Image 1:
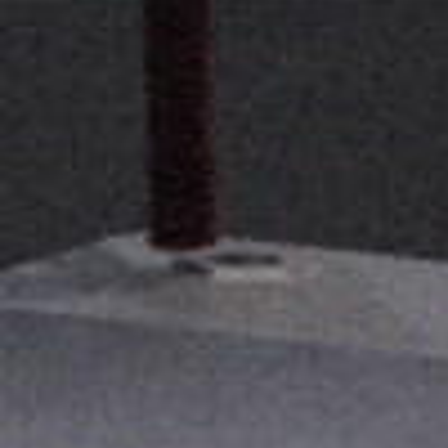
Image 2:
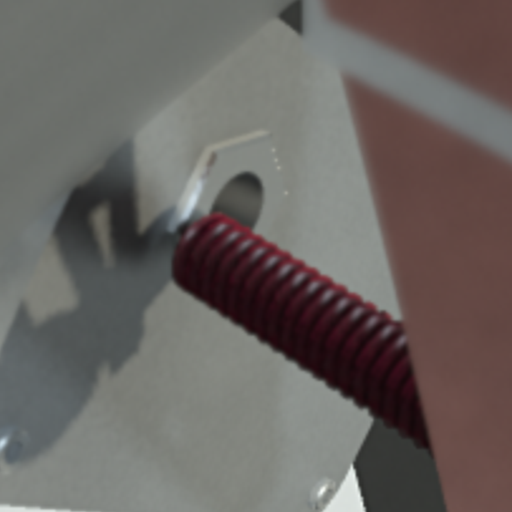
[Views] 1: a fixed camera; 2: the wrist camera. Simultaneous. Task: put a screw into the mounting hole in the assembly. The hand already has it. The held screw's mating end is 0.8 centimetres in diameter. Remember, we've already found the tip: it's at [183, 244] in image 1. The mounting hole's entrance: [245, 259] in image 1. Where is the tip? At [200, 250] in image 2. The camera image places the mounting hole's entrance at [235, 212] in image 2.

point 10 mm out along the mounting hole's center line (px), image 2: [321, 251]
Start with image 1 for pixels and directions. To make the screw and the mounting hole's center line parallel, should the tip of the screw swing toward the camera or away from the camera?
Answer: toward
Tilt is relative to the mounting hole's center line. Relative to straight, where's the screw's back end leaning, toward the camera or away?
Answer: It's leaning toward the camera.
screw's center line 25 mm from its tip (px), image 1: [176, 26]
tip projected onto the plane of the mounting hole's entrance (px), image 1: [182, 260]
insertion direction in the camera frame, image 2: [-0.79, -0.47, 0.39]
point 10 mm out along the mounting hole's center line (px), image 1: [250, 172]
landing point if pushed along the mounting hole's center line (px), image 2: [184, 243]
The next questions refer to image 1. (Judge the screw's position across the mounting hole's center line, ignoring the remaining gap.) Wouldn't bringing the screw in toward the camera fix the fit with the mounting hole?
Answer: No
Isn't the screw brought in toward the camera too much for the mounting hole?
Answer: Yes
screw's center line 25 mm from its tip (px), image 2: [416, 388]
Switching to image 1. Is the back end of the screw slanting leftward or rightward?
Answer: It slants leftward.
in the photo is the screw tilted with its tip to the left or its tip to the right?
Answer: right
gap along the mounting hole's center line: 2 mm
